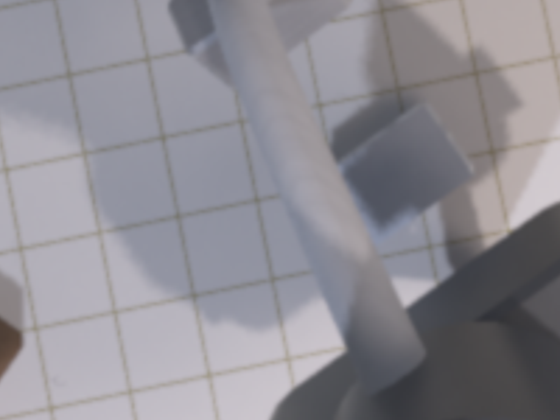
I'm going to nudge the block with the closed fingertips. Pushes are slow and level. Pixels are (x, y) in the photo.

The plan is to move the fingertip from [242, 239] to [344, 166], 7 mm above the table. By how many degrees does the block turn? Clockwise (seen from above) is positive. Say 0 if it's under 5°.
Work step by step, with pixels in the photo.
In the photo, it goes mostly right.
The center of mass is at [398, 172].
The push's line passes above the center of mass.
Pushing right, above the center of mass, turns it clockwise.
Answer: 22
